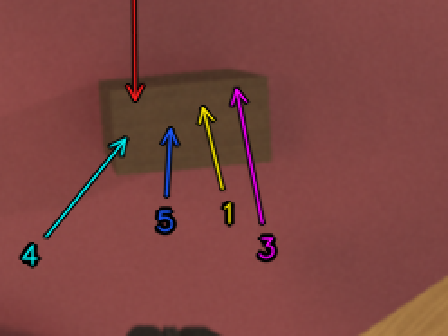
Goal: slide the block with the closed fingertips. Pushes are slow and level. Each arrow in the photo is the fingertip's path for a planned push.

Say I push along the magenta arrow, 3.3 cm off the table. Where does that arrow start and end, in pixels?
From [262, 223] to [236, 89]

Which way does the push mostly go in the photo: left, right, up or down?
up

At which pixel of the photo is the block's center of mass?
[177, 117]

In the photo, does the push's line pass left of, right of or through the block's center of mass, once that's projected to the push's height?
Right of it

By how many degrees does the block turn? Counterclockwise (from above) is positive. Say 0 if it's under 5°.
47
